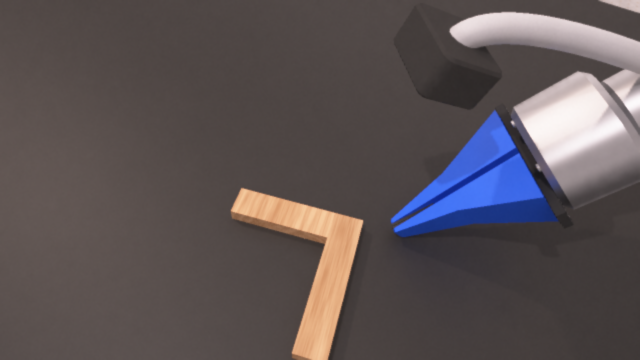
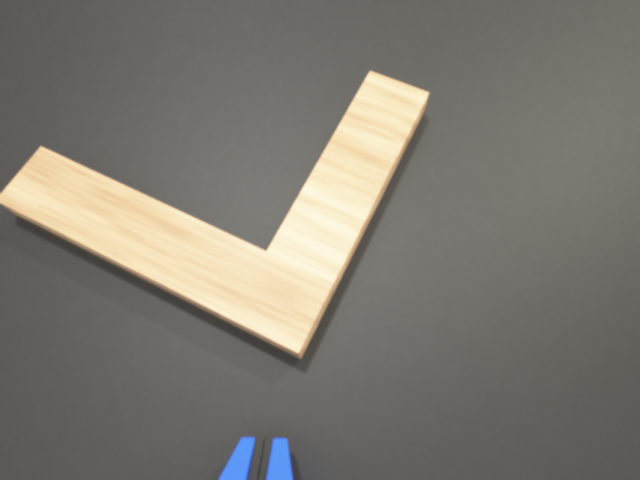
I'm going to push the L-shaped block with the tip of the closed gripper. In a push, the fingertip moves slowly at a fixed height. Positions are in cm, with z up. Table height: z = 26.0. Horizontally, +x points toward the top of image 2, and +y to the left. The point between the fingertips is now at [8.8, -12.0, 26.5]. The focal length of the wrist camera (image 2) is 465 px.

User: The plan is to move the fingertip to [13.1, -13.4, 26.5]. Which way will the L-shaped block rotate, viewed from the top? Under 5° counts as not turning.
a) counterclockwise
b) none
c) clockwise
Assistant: a

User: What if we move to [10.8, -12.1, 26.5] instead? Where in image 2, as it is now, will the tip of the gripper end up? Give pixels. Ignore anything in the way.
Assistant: [273, 371]

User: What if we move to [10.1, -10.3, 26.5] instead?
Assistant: [206, 399]
